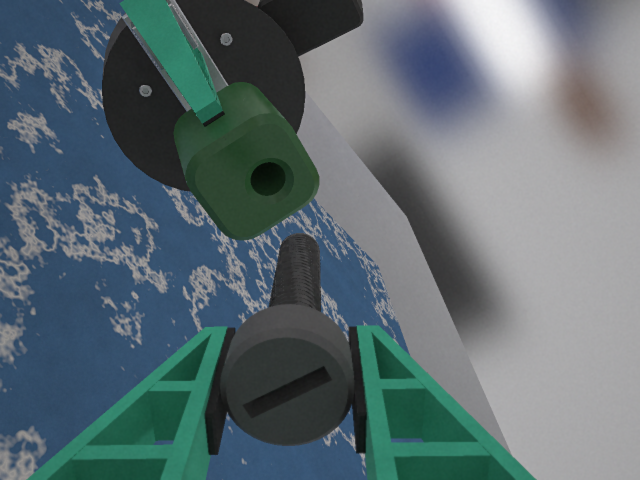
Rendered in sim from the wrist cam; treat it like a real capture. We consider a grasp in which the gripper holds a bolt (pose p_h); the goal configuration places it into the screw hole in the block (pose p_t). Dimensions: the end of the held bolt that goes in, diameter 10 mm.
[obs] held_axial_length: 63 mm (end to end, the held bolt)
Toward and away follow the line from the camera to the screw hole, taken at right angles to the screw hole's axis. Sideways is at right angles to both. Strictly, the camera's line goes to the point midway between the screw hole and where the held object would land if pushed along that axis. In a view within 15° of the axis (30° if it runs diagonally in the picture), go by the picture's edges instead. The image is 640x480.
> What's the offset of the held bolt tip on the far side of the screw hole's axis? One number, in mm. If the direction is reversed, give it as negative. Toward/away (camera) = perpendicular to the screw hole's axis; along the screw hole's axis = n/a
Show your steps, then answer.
Tip at (299, 251), screw hole at (269, 181)
Gap along the axis ≈ 32.6 mm
Pushed straight in, it lands at (269, 198)
Its miss has a component of 14.7 px away from the camera
Scale that way ≈ 3.17 px/mm
Offset = 14.7 / 3.17 = 4.6 mm
Final answer: 4.6
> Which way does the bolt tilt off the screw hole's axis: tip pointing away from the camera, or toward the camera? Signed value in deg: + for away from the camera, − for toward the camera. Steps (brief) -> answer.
Tip at (299, 251)
50 mm back along its center line: (290, 349)
If it were straight, that would be at (378, 389)
The difference has a component of 65.6 px toward the camera
At about 4.46 px/mm, that's 65.6 / 4.46 = 14.7 mm
Its tail end leans asin(14.7 / 50) = 17° that way, so its tip points away from the camera
Final answer: 17
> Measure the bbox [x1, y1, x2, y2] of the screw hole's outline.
[251, 164, 287, 198]
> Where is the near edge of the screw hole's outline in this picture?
(261, 167)
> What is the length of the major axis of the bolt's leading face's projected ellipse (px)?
40 px
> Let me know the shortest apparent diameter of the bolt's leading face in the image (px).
37 px
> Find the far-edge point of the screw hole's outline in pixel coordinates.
(277, 195)
